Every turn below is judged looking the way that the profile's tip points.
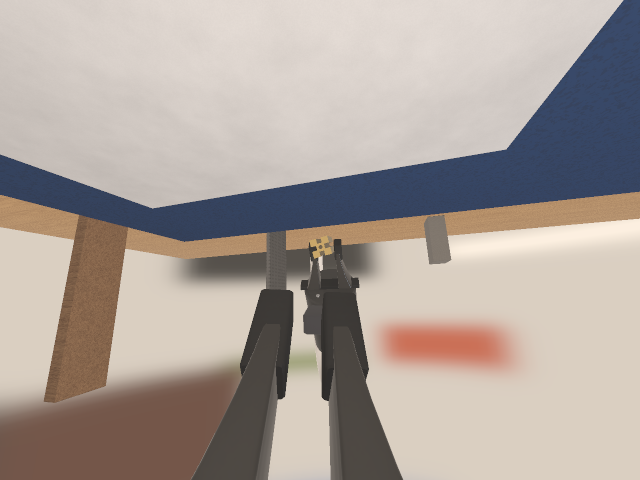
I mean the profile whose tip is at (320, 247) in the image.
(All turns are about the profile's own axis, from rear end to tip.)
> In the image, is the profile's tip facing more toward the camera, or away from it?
toward

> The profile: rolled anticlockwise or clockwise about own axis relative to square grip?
clockwise
